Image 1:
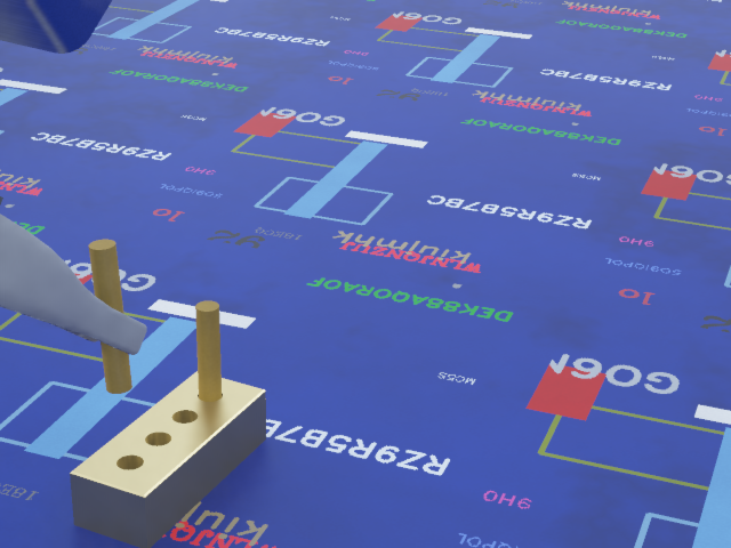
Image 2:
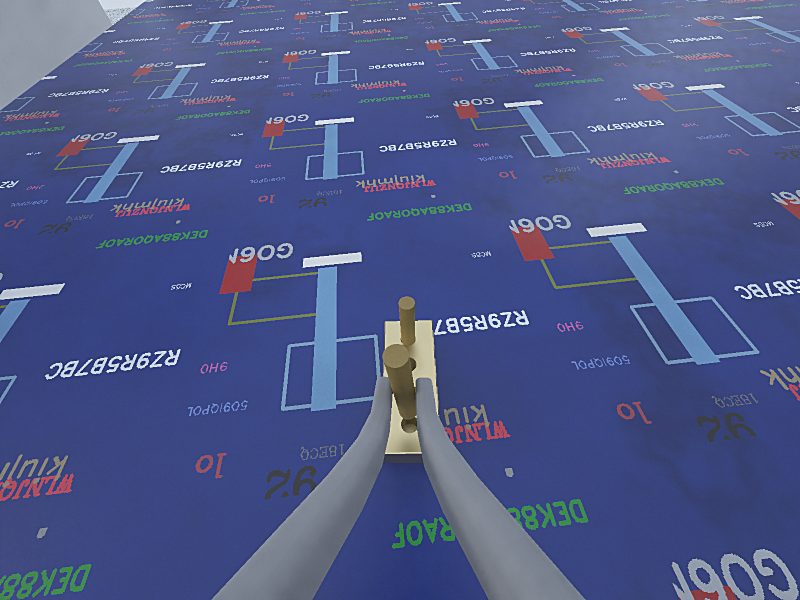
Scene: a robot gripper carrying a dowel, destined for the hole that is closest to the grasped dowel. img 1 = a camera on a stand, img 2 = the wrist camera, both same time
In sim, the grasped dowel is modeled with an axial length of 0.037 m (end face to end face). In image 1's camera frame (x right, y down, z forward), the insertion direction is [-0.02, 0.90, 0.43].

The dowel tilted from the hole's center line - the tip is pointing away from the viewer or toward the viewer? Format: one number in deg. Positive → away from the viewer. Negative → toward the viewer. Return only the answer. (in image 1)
-2
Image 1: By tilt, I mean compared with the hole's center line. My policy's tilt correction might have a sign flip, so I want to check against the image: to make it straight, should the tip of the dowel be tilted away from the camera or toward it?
The tip should be tilted away from the camera.
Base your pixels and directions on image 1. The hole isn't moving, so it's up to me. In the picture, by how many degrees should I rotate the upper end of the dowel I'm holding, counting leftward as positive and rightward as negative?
-3°
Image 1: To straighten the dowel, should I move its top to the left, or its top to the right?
Top to the right
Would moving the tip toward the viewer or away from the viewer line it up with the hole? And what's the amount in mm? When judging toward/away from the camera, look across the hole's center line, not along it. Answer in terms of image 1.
Away, 1.7 mm
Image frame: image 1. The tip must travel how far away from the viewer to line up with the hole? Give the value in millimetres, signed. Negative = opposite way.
1.7
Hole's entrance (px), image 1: (130, 462)
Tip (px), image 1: (119, 387)
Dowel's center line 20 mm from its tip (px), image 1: (110, 312)
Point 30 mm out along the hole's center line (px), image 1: (123, 355)
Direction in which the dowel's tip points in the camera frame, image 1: [0.03, 0.91, 0.41]
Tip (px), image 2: (408, 409)
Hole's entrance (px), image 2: (409, 424)
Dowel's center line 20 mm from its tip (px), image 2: (402, 384)
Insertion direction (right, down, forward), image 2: [0.04, 0.60, 0.80]
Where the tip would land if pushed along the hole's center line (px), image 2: (409, 430)
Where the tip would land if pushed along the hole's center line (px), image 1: (124, 466)
